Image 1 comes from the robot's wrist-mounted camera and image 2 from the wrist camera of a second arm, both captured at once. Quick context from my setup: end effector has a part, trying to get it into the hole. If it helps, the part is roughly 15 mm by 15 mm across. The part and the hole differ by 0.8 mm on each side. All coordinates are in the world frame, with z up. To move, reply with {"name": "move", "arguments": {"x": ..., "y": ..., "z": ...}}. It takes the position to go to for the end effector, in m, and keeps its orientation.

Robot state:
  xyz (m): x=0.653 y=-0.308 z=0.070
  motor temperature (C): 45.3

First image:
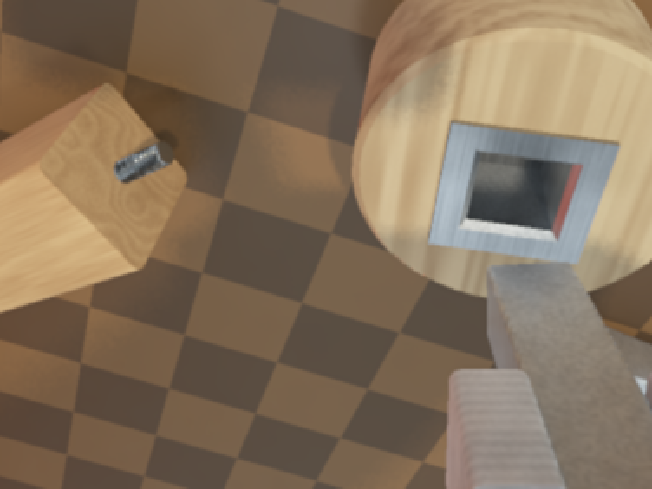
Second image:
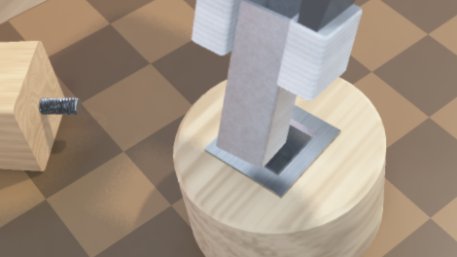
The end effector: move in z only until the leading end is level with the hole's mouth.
{"name": "move", "arguments": {"x": 0.653, "y": -0.308, "z": 0.057}}
